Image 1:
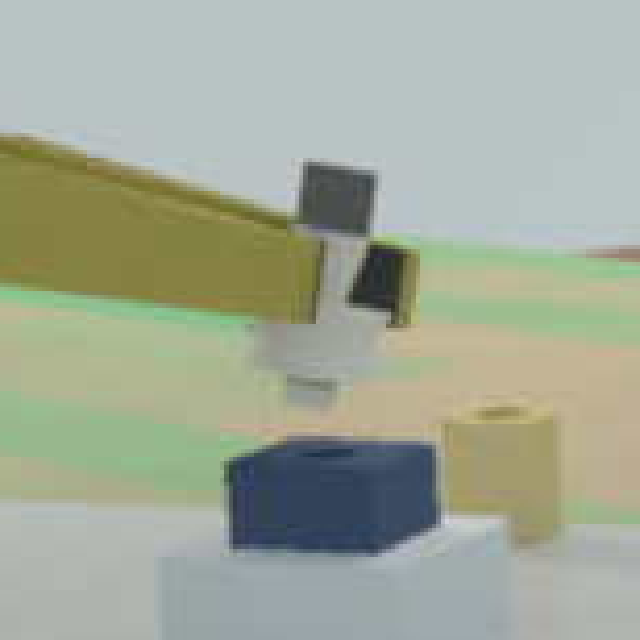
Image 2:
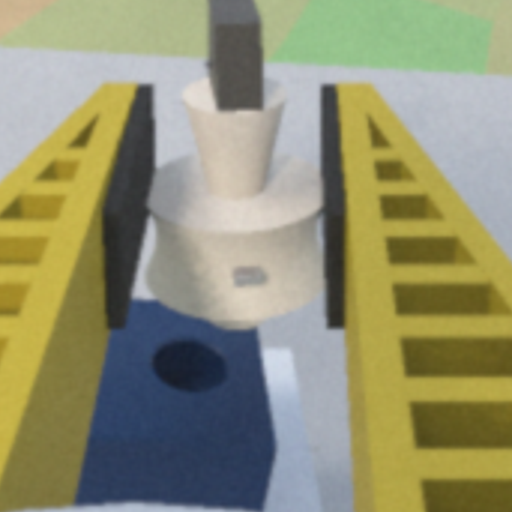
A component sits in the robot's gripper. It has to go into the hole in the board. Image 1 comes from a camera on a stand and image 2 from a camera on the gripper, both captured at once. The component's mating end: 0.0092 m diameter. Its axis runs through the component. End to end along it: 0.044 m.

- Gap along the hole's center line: 9.7 mm
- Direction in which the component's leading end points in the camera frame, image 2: [0.00, 0.96, 0.28]
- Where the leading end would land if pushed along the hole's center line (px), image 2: [227, 368]
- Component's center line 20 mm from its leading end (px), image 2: [236, 178]
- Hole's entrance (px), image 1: [326, 453]
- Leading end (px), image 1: [306, 406]
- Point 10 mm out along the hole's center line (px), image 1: [323, 400]
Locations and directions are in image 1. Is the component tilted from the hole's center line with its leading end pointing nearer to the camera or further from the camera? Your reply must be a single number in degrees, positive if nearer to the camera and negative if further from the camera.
4
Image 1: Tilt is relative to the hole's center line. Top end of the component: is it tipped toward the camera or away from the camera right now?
away
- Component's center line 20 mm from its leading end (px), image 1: [322, 297]
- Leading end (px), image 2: [238, 312]
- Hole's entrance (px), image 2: [189, 363]
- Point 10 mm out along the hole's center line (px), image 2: [200, 305]
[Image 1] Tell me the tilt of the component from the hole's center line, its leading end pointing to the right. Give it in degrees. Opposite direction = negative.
-11
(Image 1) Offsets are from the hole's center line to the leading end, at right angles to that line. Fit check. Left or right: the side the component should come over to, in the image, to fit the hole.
Right
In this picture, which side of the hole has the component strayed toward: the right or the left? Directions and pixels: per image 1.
It has strayed toward the left.
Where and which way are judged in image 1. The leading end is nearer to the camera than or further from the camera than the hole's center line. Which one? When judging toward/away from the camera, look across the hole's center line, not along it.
Nearer
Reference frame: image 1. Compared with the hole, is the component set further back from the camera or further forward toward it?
Further forward
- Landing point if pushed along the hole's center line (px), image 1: [309, 458]
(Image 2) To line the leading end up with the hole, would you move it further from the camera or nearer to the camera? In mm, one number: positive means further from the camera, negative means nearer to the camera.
-0.4
